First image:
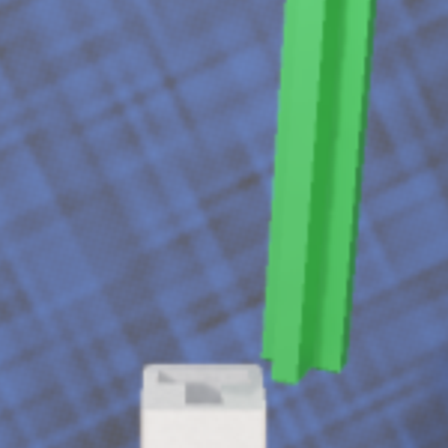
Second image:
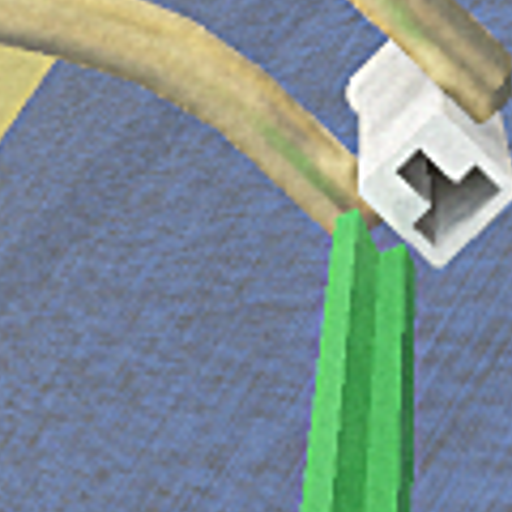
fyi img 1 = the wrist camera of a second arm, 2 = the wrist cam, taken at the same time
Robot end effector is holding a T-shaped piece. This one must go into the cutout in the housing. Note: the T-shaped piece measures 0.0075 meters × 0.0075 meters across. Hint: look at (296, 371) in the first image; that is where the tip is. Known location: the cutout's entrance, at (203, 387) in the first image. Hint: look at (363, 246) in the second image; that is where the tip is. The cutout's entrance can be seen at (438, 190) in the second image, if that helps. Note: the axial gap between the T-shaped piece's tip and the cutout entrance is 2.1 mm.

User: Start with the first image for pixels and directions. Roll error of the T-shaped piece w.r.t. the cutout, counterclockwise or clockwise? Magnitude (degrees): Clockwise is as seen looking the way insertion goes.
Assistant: clockwise, 21°
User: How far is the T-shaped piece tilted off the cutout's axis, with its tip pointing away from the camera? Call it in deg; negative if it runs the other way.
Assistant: -2
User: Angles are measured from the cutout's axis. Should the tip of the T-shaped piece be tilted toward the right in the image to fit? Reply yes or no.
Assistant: yes
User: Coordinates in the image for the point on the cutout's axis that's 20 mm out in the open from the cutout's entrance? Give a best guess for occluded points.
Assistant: (202, 178)
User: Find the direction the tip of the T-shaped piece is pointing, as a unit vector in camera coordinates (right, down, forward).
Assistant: [-0.05, 0.97, 0.23]
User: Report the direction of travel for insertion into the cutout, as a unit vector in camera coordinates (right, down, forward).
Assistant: [0.01, 0.97, 0.25]
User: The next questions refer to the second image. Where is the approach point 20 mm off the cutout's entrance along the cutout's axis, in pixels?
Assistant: (444, 250)
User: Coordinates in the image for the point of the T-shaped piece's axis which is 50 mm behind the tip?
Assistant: (344, 479)
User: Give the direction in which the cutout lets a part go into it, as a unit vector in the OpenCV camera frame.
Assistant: [0.03, -0.23, 0.97]
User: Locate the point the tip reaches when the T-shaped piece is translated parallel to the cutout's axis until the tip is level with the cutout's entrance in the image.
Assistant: (363, 240)
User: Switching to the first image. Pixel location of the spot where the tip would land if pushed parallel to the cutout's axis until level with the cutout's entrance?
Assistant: (296, 393)
